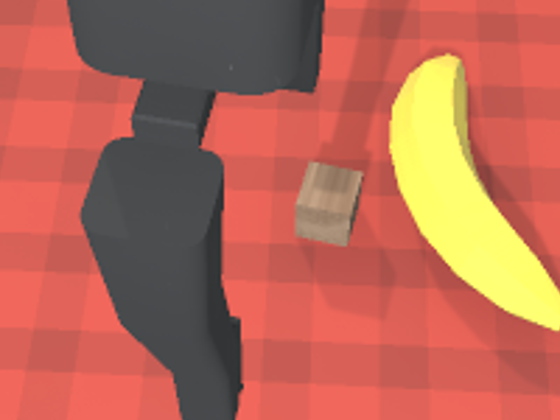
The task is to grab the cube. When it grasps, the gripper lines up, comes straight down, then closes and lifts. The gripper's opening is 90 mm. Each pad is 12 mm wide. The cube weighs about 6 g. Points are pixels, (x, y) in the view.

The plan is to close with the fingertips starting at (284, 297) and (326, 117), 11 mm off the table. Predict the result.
It's held firmly, and lifts cleanly.
